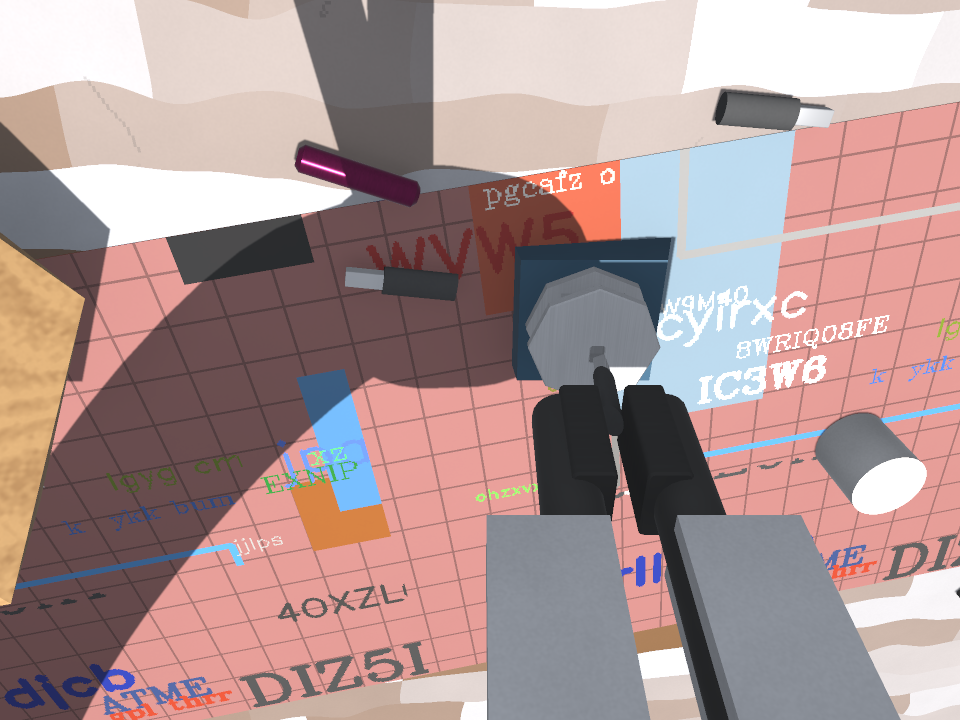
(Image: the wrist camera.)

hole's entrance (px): (597, 354)
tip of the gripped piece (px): (601, 363)
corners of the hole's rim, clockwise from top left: (590, 346), (605, 346), (603, 363), (589, 363)
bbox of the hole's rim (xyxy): [589, 346, 605, 363]
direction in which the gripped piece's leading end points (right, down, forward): [0.08, -0.42, 0.91]
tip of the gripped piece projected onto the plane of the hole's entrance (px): (597, 348)
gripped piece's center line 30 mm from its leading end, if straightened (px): (618, 435)
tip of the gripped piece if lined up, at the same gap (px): (600, 369)

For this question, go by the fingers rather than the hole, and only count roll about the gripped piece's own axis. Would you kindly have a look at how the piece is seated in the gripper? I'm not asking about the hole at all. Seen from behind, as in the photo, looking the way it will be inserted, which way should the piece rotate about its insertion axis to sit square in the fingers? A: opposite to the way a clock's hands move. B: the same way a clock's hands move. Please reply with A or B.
B

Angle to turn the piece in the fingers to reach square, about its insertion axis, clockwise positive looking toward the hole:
+23°

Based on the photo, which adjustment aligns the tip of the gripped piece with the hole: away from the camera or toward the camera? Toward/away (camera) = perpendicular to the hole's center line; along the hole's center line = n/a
away

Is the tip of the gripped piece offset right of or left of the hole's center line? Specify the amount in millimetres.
right, 0.6 mm

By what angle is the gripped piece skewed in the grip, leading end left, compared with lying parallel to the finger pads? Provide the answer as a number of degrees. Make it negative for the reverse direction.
-4

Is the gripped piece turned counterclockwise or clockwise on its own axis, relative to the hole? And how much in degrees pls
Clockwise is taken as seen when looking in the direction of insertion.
counterclockwise, 24°

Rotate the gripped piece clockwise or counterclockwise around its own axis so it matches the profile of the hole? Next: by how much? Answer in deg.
clockwise, 24°

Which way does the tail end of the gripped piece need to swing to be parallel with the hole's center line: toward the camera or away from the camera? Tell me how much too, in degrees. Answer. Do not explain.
away, 10°

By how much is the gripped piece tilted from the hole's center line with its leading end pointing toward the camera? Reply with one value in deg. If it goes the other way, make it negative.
-10

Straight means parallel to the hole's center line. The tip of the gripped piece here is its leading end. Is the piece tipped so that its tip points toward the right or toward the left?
Its tip points toward the right.

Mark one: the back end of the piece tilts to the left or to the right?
left
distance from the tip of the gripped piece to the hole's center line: 2.1 mm
